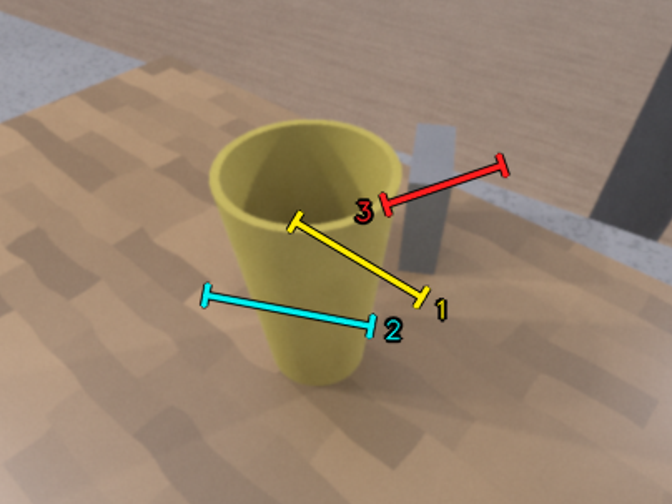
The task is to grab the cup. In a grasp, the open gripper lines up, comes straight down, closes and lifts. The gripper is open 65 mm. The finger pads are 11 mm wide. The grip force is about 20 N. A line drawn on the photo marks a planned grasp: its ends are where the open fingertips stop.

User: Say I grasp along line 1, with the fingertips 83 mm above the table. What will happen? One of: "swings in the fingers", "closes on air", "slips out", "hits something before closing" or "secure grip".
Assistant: secure grip
